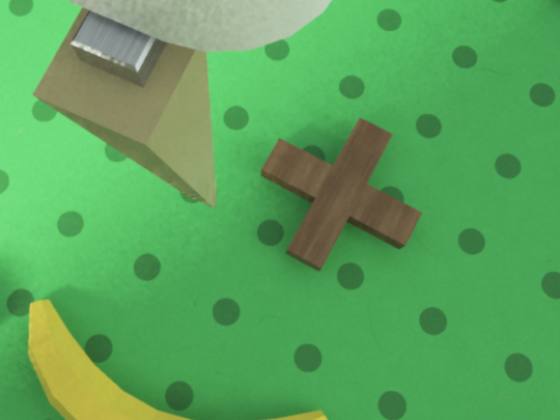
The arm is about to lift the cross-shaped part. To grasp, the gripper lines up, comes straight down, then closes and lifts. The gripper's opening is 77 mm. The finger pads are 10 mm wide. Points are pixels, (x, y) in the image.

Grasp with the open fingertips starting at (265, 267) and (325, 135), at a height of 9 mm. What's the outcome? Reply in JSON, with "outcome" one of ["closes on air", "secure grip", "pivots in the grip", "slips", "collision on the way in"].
{"outcome": "secure grip"}
